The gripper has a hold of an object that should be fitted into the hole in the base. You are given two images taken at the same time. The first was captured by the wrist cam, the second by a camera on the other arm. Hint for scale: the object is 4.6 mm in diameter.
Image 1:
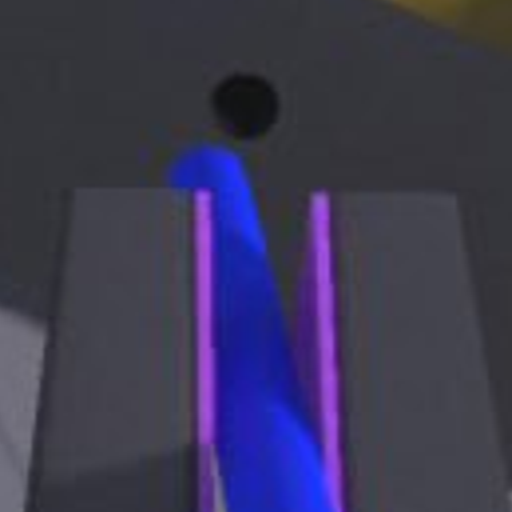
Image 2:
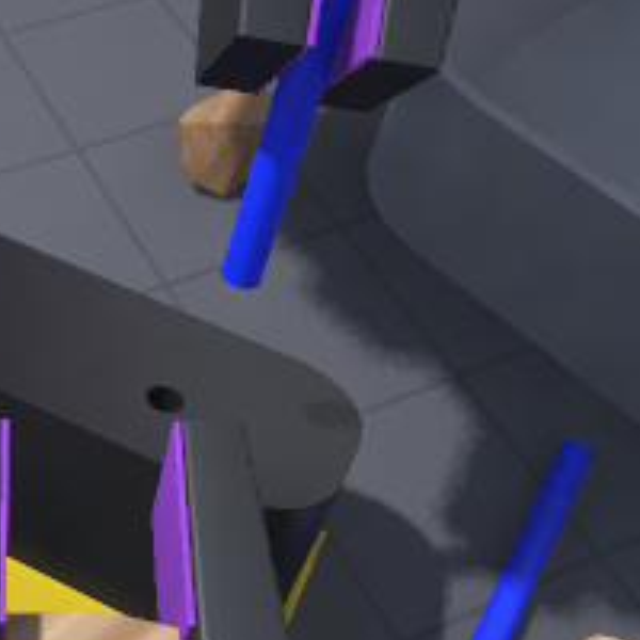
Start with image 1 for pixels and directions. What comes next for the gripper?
Shift the object 3.2 mm right and 2.3 mm farther from the camera. Then guide it straight in.
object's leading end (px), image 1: (206, 181)
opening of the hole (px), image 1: (244, 106)
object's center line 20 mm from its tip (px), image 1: (231, 297)
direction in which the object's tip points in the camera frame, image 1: [-0.02, -0.26, 0.97]
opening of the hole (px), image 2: (165, 399)
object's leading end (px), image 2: (241, 276)
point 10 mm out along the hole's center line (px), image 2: (184, 338)
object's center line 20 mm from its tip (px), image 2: (289, 122)
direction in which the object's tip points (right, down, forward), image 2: [-0.11, 0.74, 0.66]
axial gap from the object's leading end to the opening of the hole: 21.5 mm
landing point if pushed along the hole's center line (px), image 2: (193, 413)
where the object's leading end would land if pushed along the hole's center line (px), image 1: (193, 82)
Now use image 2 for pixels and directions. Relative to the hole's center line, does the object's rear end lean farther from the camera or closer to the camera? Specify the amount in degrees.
1.1 degrees closer
